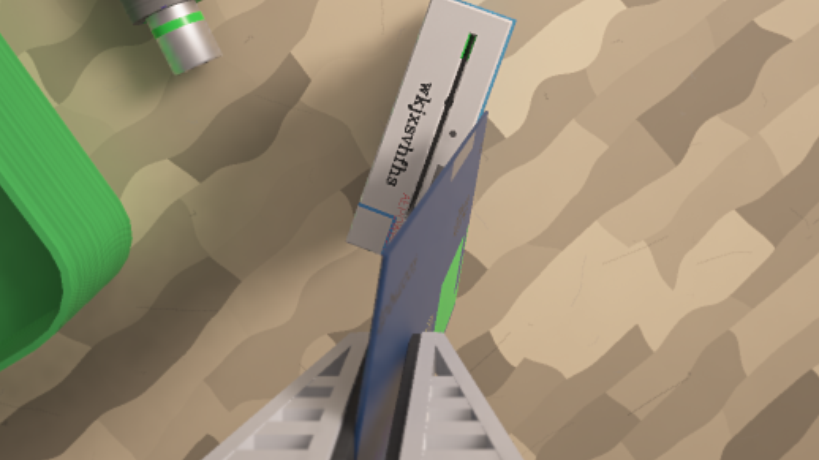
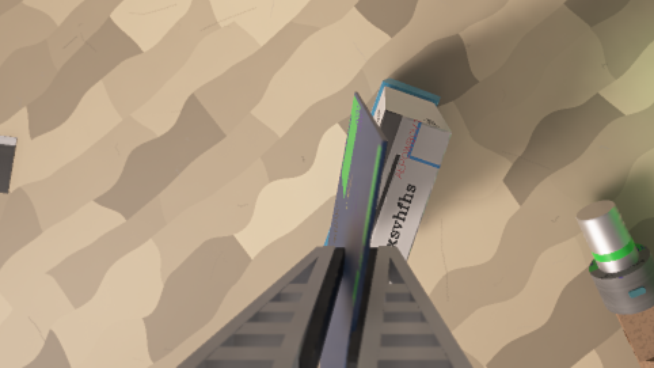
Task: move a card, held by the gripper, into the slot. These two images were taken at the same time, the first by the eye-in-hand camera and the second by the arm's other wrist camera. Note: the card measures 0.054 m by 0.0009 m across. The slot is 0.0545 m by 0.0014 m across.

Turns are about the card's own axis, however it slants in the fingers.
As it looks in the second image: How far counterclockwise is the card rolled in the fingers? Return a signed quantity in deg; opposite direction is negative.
-10

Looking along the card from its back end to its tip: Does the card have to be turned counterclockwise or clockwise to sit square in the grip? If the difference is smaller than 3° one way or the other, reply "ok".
Counterclockwise
